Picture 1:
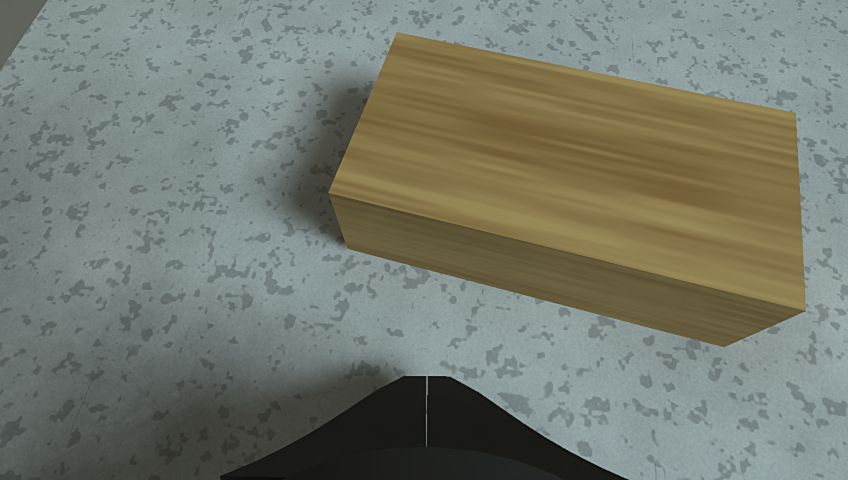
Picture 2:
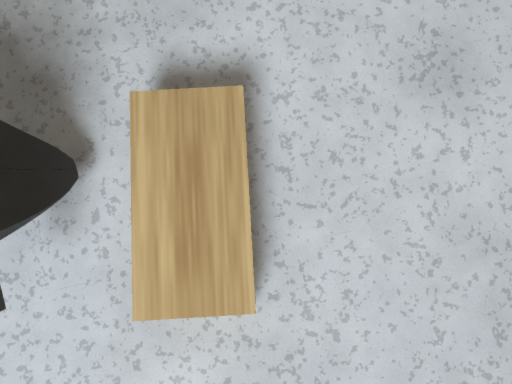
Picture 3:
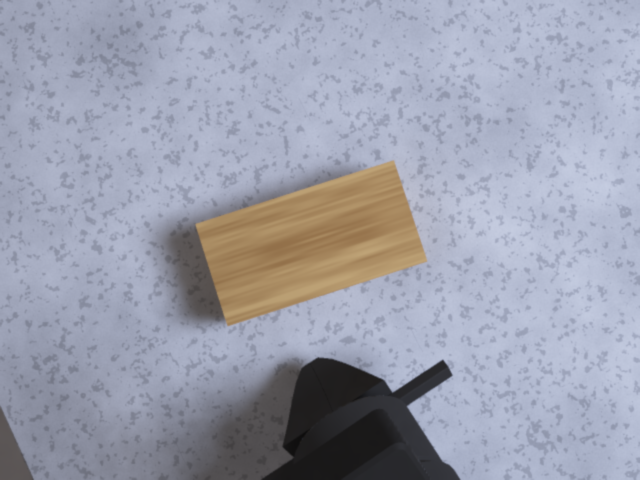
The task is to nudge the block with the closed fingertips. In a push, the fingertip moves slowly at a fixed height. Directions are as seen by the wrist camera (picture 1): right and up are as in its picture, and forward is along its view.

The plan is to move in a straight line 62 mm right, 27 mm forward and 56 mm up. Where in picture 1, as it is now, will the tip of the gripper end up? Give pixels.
(630, 172)

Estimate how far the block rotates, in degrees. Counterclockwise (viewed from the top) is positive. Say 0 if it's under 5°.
33

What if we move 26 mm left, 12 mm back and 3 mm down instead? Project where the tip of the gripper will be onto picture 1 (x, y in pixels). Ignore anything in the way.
(311, 414)
